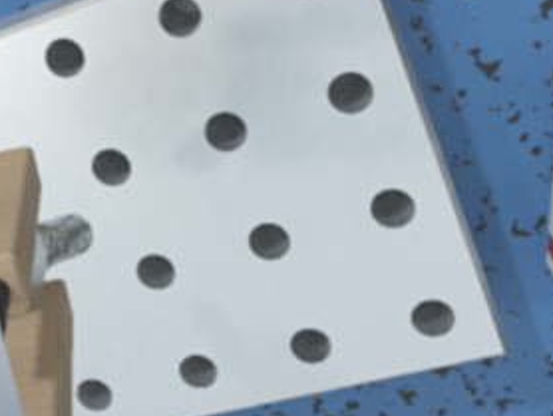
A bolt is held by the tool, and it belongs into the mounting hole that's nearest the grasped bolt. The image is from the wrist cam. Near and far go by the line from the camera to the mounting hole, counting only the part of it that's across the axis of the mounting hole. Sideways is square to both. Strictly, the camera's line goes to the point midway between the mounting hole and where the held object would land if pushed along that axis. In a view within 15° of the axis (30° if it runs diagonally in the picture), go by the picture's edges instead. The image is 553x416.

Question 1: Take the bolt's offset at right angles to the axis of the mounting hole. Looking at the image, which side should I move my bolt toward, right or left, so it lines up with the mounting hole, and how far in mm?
Right, 1 mm

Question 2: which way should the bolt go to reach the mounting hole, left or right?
right

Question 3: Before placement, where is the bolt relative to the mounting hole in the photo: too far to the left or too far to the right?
It's too far to the left.

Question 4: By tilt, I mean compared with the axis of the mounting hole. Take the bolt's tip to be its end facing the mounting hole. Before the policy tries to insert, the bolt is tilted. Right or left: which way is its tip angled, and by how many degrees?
Right, 15.1 degrees

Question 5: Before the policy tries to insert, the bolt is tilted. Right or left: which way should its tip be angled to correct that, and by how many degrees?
Left, 15.1 degrees

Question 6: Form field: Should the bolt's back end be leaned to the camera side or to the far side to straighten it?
The back end should be leaned 14.3° to the far side.

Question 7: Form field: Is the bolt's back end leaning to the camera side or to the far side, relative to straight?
The back end leans 14.3° to the camera side.

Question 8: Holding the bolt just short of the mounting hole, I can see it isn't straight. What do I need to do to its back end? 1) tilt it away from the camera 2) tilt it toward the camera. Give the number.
1
